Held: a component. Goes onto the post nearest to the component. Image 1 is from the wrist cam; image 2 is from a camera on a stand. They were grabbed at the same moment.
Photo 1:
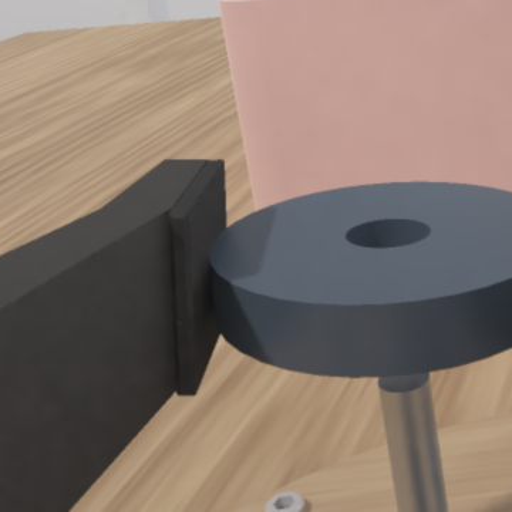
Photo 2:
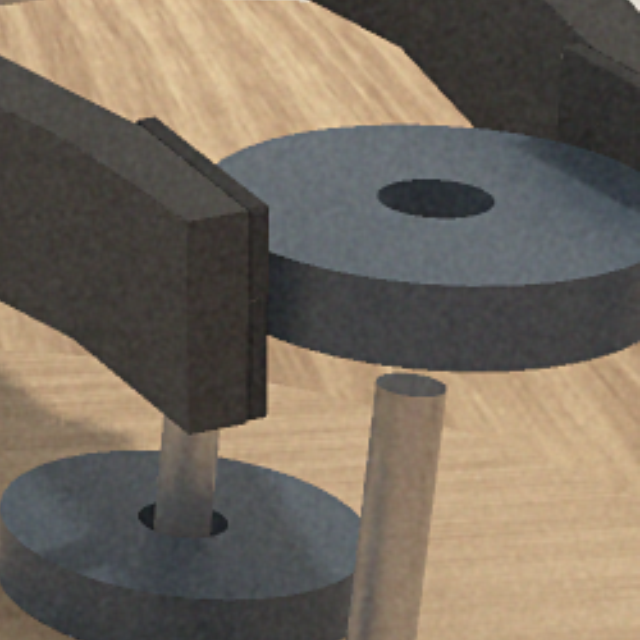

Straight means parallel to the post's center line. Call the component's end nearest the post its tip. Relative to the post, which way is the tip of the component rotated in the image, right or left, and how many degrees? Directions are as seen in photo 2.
Right, 2 degrees

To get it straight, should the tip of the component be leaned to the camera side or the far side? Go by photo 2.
Lean it 5° to the camera side.

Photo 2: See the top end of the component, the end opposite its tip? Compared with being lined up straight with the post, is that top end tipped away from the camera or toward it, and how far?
Toward the camera, 5 degrees.

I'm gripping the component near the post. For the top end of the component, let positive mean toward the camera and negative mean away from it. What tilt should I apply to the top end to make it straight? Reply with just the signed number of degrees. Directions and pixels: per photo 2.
-5

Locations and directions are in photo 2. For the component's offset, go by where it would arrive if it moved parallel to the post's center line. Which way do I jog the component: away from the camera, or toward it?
away

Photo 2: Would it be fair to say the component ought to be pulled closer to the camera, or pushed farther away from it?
pushed
